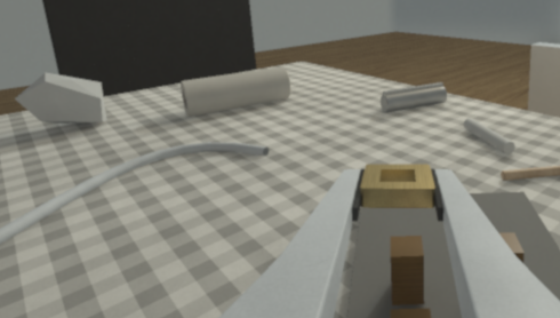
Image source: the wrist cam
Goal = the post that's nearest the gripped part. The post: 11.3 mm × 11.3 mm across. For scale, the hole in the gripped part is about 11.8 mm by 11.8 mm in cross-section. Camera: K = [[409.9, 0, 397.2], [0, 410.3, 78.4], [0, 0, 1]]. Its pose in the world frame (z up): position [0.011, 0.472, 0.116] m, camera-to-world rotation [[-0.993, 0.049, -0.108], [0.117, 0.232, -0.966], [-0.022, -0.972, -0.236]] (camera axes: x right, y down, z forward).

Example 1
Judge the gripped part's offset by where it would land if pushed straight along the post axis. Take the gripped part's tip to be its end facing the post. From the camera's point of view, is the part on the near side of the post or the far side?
The far side.
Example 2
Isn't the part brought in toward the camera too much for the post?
No
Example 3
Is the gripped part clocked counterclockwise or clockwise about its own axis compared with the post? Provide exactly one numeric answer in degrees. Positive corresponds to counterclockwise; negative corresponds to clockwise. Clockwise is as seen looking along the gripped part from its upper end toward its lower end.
-0.9
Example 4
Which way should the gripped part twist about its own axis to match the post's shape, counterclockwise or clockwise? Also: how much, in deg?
Counterclockwise, 0.9°
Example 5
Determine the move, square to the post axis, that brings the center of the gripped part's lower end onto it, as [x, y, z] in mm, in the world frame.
[-2.5, 1.3, 0.0]
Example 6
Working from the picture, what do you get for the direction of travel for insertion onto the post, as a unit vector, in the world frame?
[0.00, 0.00, -1.00]
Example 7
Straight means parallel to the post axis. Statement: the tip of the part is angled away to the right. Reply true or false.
false
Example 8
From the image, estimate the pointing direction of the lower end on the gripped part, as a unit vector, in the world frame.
[0.04, 0.11, -0.99]
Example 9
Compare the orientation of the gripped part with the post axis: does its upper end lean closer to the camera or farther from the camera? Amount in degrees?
Farther, 6.8°
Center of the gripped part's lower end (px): (397, 193)
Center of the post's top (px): (406, 245)
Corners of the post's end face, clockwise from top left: (390, 236), (421, 235), (423, 255), (390, 256)
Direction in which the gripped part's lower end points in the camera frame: [-0.01, 0.99, 0.12]
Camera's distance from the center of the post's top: 15.5 cm
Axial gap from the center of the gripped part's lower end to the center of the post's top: 19.6 mm
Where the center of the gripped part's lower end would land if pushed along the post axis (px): (398, 244)
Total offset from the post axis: 2.8 mm
